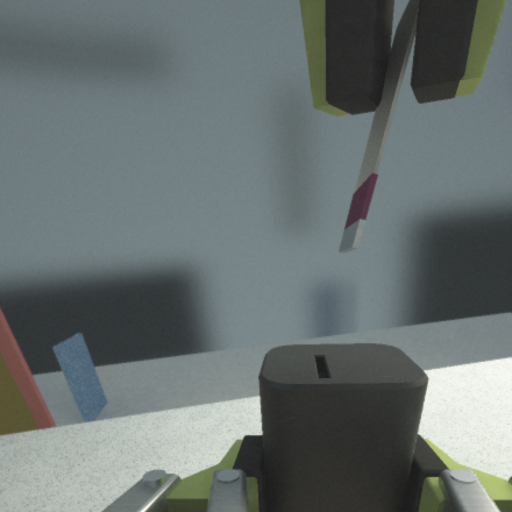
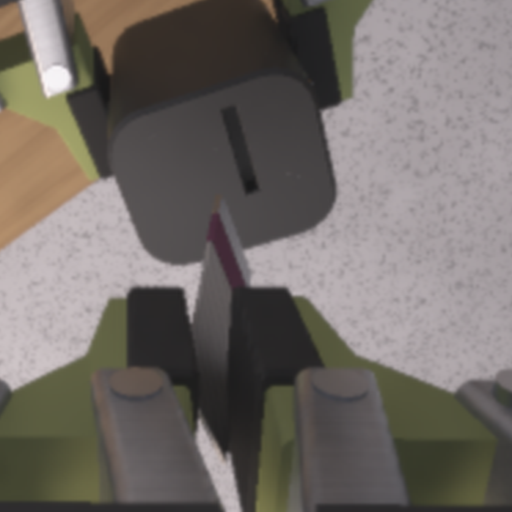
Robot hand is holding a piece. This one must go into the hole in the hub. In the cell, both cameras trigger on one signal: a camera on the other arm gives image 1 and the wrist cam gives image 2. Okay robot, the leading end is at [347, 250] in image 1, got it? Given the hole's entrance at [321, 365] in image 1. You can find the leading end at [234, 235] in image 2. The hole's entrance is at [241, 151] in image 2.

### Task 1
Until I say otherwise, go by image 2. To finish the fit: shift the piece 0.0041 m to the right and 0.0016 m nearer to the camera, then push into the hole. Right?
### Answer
No. Swing the piece's tail end 13° to the right and 4° nearer to the camera, pivoting on its leading end. Turn it 2° clockwise, as seen from its tail end. Then make that move, and push it straight in.

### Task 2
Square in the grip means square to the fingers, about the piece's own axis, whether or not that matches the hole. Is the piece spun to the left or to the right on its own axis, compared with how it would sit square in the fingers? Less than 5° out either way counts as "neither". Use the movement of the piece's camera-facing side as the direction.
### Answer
Left
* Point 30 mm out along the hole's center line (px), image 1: [327, 192]
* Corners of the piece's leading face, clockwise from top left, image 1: [338, 252], [352, 247], [357, 248], [342, 253]
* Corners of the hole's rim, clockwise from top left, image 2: [222, 110], [235, 105], [259, 190], [246, 193]
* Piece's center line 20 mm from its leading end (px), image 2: [217, 340]
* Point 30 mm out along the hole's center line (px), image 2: [271, 253]
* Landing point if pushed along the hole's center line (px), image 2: [218, 166]
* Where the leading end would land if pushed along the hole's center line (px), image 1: [340, 363]

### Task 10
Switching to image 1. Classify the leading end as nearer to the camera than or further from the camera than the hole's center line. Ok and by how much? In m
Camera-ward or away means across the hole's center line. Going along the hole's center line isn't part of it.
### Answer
0.0019 m further
